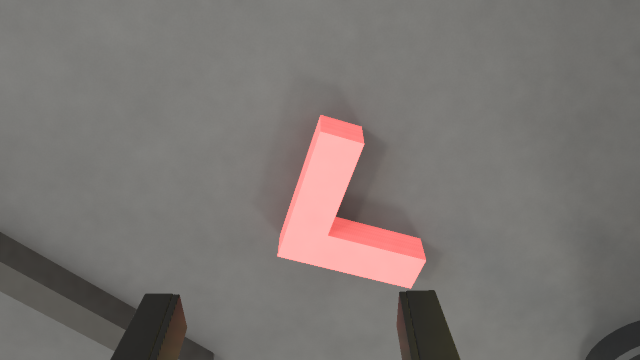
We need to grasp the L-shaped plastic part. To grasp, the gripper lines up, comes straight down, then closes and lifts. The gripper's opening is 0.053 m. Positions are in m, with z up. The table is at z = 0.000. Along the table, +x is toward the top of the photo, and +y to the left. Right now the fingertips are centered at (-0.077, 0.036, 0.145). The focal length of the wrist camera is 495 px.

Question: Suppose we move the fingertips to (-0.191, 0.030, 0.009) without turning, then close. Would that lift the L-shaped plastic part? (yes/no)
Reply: no
